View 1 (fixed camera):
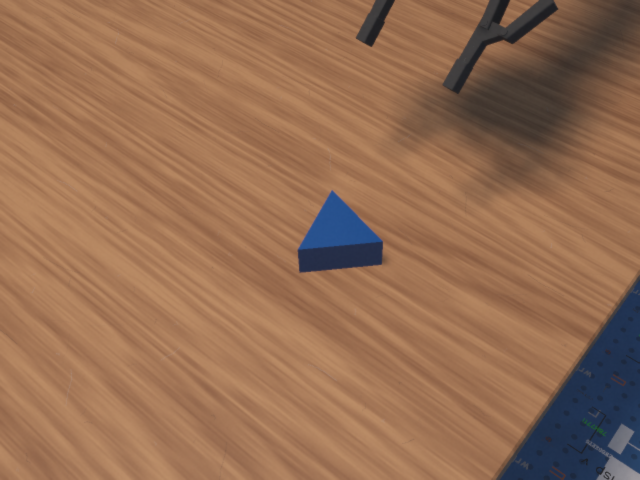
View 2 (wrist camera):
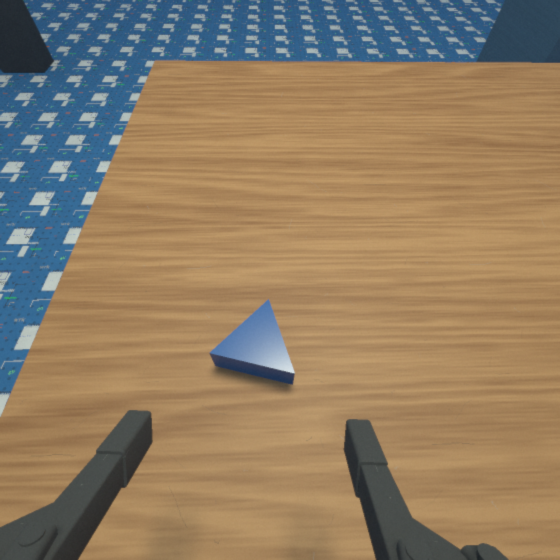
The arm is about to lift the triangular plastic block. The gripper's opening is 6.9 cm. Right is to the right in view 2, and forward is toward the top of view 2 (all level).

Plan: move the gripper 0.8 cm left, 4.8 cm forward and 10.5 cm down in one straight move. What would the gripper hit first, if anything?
Nothing
